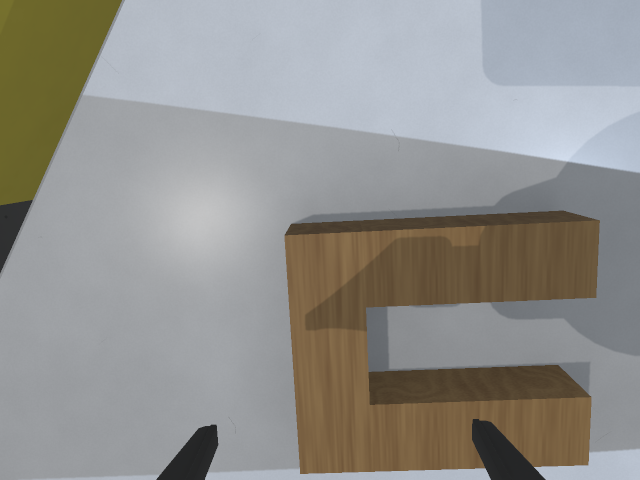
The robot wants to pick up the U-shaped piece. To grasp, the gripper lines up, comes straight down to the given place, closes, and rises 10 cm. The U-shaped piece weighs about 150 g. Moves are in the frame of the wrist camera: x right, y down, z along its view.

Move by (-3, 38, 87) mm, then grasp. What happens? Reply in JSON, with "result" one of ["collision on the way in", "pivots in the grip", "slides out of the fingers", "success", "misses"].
{"result": "collision on the way in"}

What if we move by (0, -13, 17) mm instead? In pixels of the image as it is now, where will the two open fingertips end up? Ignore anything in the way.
(229, 368) and (453, 363)

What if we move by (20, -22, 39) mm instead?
(301, 323) and (496, 318)

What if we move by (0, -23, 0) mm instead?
(217, 345) and (471, 338)
